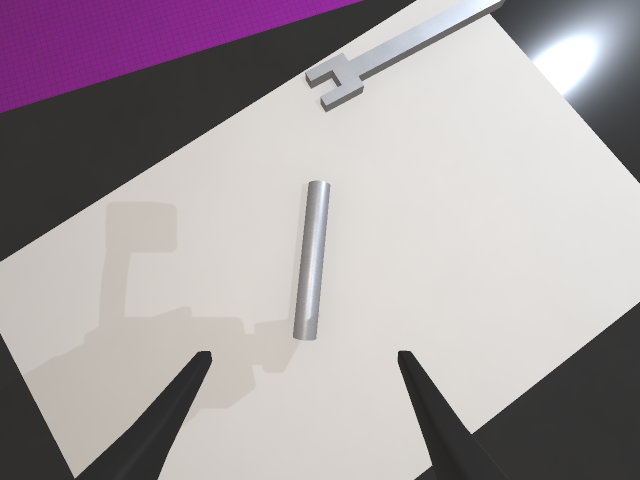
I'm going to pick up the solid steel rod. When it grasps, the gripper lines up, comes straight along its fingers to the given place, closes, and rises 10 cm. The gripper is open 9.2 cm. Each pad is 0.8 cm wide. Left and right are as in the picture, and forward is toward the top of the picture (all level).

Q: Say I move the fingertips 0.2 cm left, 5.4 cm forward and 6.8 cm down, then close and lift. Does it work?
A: No.

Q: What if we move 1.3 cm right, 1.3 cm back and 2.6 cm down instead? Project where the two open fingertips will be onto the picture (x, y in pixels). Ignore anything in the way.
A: (250, 365) and (407, 365)

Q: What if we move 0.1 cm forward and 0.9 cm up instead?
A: (203, 359) and (403, 358)
